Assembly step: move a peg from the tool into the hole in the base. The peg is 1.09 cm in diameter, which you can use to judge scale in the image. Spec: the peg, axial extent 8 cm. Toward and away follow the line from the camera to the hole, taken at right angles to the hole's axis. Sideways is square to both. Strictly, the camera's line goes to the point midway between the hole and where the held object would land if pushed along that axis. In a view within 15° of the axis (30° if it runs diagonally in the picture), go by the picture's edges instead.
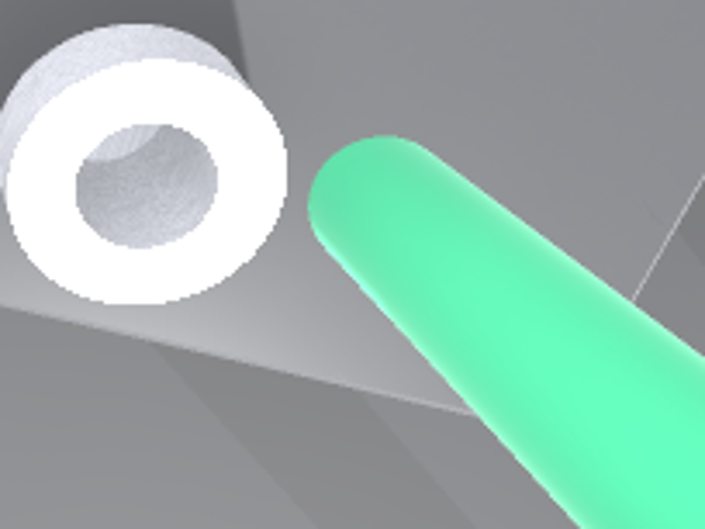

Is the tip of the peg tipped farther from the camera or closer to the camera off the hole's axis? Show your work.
Tip at (379, 201)
30 mm back along its center line: (565, 371)
If it were straight, that would be at (570, 434)
The difference has a component of 54.4 px closer to the camera
At about 13.47 px/mm, that's 54.4 / 13.47 = 4.0 mm
Its back end leans asin(4.0 / 30) = 8° that way, so its tip points farther from the camera
=> farther
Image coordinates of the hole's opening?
(146, 186)
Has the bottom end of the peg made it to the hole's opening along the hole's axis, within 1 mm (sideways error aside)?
no
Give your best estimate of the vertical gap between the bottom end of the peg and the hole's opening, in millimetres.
7.4
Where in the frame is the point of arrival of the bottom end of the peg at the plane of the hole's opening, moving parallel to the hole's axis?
(345, 160)
